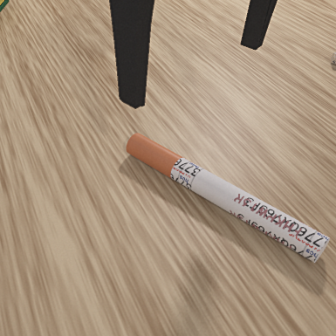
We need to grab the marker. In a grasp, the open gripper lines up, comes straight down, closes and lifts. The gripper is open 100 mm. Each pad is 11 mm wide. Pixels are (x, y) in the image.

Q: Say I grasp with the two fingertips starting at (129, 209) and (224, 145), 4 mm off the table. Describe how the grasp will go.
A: It's held firmly, and lifts cleanly.
